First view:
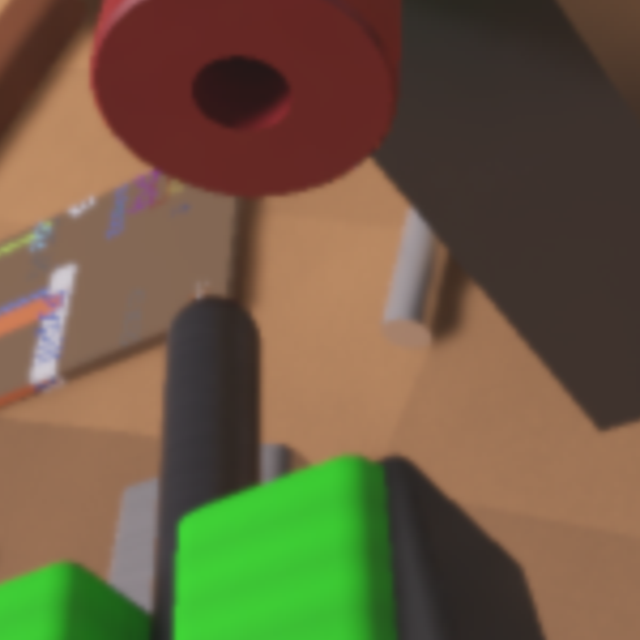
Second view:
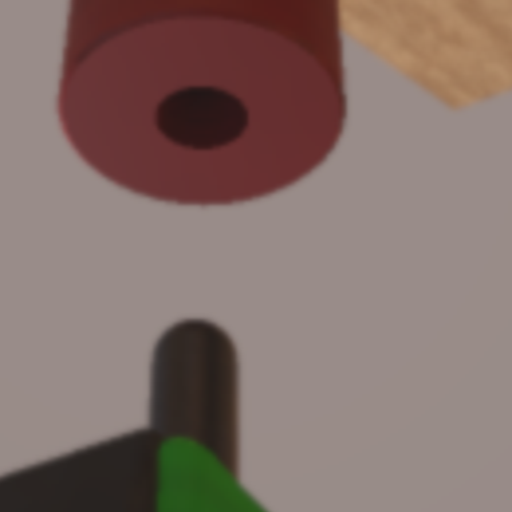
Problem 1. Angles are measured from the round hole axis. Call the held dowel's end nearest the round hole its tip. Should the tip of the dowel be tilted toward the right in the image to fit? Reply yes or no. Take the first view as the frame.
yes
